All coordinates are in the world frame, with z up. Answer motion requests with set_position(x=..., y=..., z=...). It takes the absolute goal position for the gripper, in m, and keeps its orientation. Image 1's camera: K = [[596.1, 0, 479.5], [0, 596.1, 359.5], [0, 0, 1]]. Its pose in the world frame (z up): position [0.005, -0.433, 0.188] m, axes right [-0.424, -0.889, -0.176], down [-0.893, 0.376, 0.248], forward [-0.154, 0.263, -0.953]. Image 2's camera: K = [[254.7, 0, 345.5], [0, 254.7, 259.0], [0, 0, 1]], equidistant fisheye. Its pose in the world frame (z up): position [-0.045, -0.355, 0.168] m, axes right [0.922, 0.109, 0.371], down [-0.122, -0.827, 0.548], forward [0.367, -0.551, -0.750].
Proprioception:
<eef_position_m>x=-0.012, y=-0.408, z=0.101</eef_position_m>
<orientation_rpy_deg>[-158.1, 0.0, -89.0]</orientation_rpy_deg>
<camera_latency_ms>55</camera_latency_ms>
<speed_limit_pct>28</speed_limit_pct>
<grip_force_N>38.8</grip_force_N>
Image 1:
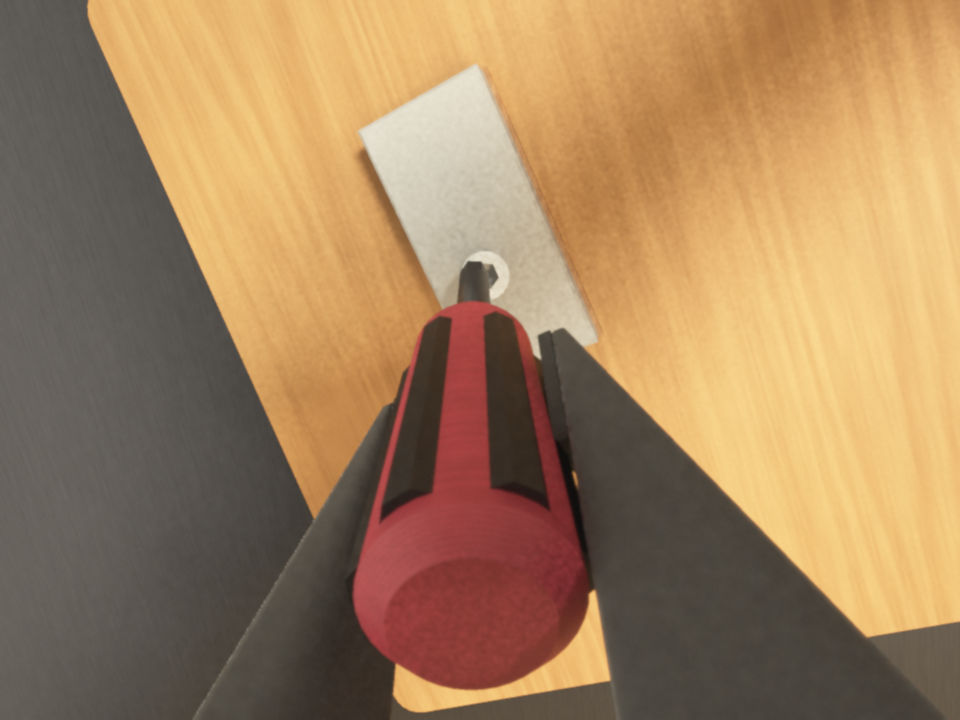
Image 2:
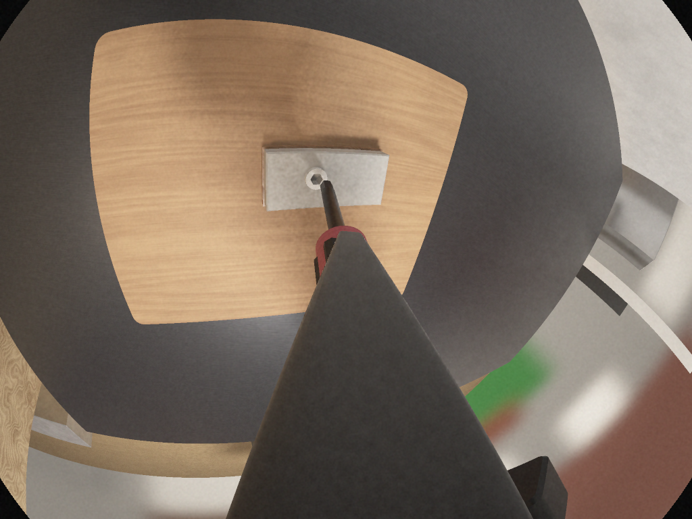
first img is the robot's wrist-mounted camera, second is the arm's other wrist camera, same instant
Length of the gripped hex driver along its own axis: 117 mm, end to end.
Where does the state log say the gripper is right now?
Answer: x=-0.012, y=-0.408, z=0.101

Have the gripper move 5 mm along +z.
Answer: set_position(x=-0.012, y=-0.408, z=0.106)
